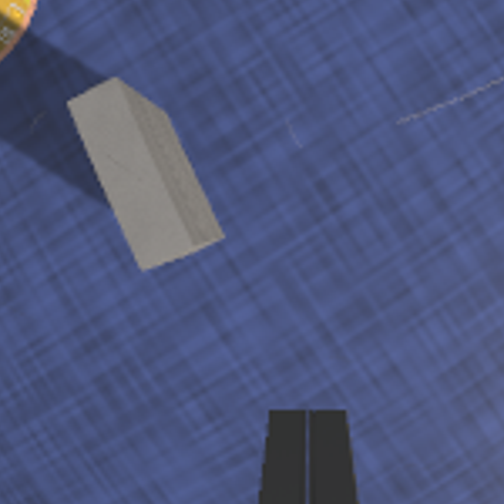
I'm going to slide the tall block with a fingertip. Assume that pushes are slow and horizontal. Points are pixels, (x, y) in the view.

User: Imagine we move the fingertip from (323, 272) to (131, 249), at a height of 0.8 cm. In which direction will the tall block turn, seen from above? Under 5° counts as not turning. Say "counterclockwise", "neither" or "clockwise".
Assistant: clockwise
